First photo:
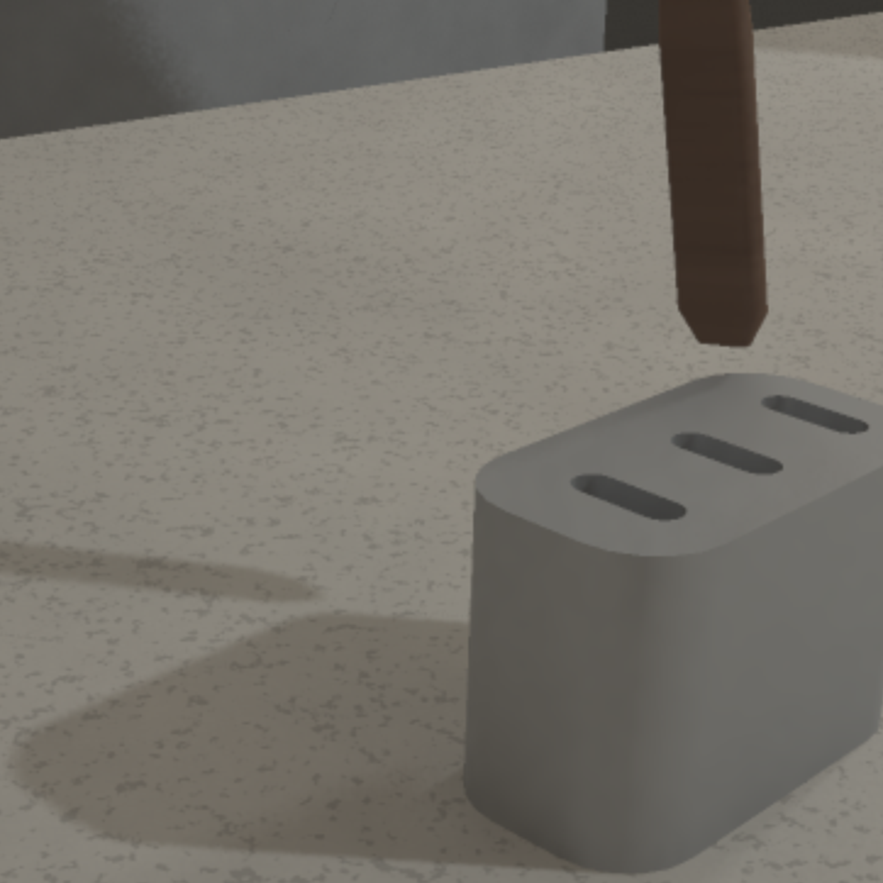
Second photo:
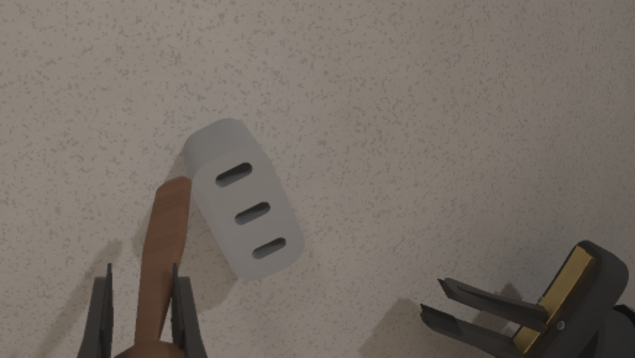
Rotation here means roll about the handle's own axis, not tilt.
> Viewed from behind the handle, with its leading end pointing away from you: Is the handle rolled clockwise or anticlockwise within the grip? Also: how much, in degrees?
27 deg anticlockwise
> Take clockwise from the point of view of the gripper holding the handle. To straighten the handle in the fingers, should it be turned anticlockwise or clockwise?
clockwise
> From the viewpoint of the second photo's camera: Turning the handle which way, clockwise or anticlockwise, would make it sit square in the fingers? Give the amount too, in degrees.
27 deg clockwise
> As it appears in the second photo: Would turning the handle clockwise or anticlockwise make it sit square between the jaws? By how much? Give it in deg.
27 deg clockwise
